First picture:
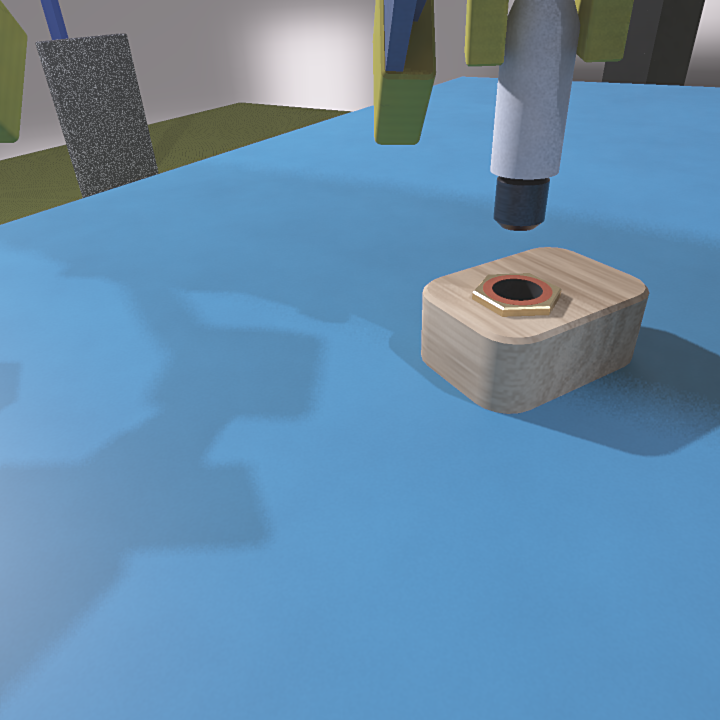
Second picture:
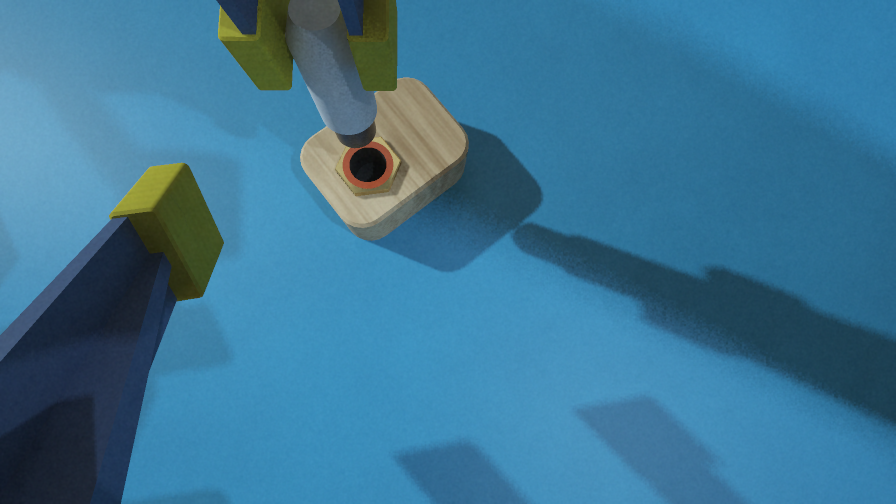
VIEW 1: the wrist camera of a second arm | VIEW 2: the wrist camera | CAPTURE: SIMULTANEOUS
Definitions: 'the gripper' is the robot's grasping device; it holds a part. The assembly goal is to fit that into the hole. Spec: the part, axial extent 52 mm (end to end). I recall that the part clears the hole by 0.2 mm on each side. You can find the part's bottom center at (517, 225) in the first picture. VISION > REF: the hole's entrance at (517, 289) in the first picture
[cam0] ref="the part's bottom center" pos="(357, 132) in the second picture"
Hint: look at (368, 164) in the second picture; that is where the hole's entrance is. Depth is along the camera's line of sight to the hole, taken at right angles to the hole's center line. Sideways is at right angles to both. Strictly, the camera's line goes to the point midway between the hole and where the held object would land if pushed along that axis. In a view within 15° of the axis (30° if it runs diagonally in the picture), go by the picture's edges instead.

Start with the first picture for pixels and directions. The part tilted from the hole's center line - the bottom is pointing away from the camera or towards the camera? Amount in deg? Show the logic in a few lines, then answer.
If it were straight, the part would be seen about 70° from end-on
It's seen about 72° from end-on
Its top leans 72 - 70 = 2° away from the camera, so its bottom points towards the camera
So: towards, 2°
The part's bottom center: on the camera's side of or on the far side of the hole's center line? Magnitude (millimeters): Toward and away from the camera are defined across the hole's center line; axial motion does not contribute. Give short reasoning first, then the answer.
The first picture: bottom at (517, 225), hole at (517, 289)
The second picture: bottom at (357, 132), hole at (368, 164)
Let g be the gap along the axis, d the offset away from the first picture's camera, and s the offset to the right in the first picture
s ≈ -1.8 mm
In the first picture it looks 16.6 mm out along the axis: 0.9 g + 0.44 d = 16.6
In the second picture it looks 10.7 mm out along the axis: 0.4 g + 0.8 d - 0.44 s = 10.7
Solving: g = 16.4 mm, d = 4.2 mm
So: far side, 4.2 mm
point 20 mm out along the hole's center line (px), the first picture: (526, 218)
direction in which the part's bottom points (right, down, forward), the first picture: [0.03, 0.85, 0.52]
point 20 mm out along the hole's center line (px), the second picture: (358, 139)
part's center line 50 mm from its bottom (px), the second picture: (317, 16)
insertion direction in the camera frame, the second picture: [-0.04, 0.19, 0.98]
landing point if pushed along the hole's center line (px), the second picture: (364, 153)
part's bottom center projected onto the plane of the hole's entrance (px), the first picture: (511, 282)
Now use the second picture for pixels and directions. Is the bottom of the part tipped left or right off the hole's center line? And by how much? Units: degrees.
left, 1°
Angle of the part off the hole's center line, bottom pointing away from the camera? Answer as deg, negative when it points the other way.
-2
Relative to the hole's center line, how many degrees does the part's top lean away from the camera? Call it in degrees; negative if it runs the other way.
2
